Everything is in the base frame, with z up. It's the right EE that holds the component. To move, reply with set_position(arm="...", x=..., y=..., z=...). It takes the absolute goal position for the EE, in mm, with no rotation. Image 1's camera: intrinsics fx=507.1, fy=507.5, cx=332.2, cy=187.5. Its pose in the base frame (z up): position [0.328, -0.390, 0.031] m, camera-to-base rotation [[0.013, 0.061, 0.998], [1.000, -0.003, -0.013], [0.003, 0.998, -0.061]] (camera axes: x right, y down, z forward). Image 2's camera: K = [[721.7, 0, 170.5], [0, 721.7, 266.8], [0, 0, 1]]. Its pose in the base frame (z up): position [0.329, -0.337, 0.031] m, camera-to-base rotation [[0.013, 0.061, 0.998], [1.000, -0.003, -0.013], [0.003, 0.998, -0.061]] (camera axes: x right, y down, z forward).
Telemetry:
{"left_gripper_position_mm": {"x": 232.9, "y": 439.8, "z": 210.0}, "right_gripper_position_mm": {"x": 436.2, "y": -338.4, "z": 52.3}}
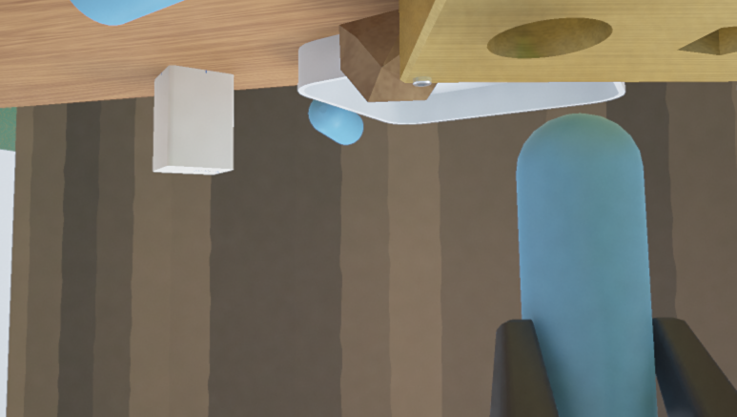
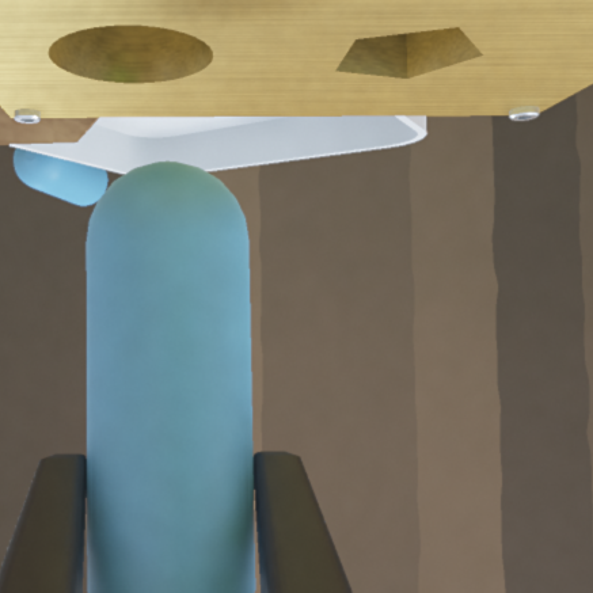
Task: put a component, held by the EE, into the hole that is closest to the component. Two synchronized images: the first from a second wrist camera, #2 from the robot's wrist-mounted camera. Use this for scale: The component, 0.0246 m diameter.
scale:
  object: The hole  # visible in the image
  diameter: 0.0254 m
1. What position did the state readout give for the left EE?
{"x": 232.9, "y": 439.8, "z": 210.0}
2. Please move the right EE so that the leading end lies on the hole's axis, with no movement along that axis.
set_position(arm="right", x=436.0, y=-343.9, z=52.3)
